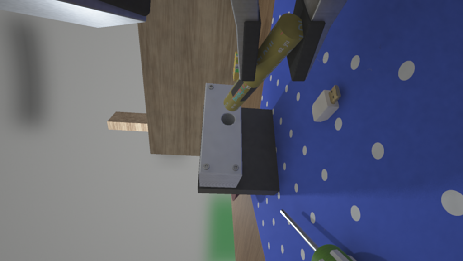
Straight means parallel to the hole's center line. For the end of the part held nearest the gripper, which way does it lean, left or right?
right

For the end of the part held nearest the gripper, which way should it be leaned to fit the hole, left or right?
left

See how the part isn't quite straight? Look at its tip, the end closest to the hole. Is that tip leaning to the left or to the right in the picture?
Left

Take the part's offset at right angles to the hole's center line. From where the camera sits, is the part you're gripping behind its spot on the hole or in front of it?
In front

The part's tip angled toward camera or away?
away

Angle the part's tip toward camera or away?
toward
